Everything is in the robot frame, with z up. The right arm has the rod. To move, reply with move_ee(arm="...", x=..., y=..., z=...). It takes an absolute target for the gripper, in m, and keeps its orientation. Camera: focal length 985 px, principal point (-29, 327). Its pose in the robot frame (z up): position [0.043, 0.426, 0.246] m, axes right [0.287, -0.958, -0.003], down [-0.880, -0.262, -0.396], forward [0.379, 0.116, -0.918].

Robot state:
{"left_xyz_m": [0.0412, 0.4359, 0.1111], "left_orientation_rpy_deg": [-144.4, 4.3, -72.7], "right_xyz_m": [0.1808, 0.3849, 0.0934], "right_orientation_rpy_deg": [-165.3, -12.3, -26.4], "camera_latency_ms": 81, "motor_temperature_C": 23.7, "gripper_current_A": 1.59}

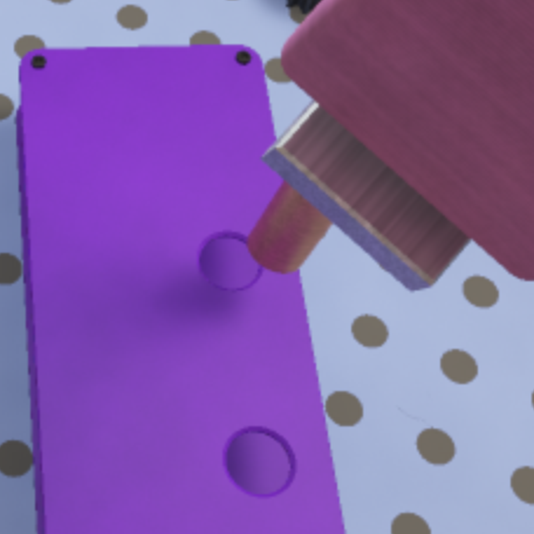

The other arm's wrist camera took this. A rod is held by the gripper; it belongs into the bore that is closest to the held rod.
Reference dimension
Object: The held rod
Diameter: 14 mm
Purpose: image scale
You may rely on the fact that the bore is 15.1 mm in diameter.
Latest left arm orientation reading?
[-144.4, 4.3, -72.7]
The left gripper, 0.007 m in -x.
move_ee(arm="left", x=0.0342, y=0.4359, z=0.1111)
